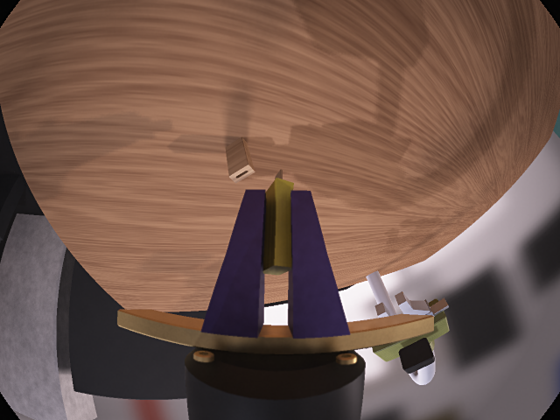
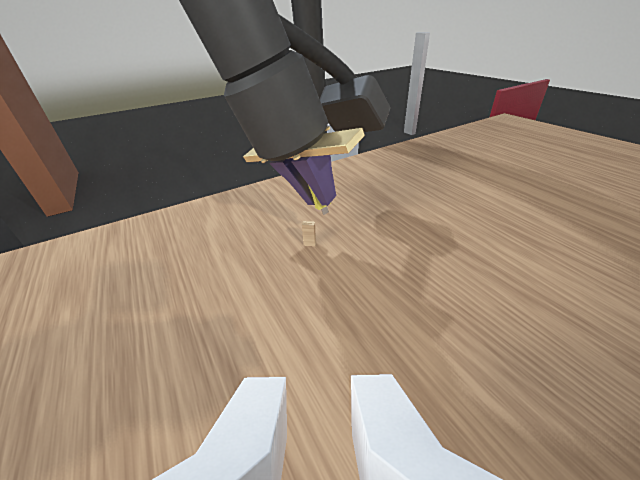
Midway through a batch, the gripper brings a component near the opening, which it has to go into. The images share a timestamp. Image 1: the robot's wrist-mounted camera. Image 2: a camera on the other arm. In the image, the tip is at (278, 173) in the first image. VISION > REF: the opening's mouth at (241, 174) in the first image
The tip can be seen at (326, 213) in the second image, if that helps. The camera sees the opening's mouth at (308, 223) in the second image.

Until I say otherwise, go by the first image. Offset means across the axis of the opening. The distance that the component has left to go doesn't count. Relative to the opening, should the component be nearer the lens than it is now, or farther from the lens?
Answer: Farther

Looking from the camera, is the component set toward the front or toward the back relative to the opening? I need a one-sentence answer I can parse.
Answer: It is set toward the front.

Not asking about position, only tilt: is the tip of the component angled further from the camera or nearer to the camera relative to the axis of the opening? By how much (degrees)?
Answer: Nearer, 4°

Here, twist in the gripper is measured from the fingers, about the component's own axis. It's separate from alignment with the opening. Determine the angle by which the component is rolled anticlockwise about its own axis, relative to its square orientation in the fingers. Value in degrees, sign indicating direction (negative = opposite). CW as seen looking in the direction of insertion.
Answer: -24

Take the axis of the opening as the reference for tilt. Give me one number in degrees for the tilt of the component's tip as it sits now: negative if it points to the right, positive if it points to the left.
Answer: -16°

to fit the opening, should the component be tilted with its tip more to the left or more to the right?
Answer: left

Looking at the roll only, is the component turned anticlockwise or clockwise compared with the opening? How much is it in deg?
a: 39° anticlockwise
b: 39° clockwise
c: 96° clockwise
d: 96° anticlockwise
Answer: a

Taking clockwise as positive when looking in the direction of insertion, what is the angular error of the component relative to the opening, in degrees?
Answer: -39°

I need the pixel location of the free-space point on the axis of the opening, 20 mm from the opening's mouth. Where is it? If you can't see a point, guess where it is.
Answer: (249, 208)

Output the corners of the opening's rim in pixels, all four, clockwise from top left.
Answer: (235, 176), (246, 169), (248, 171), (237, 178)

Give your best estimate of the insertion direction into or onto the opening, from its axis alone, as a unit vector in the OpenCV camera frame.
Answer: [-0.26, -0.78, 0.56]

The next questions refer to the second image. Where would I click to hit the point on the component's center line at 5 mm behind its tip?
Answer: (324, 208)

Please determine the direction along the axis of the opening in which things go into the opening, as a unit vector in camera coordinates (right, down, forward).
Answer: [0.04, 0.80, 0.60]

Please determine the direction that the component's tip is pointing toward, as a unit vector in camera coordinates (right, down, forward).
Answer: [0.32, 0.80, 0.51]

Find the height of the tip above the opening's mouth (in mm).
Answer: 11.2 mm

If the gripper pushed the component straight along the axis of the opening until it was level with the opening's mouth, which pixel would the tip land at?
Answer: (326, 224)

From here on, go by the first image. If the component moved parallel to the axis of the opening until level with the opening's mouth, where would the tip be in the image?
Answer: (272, 156)
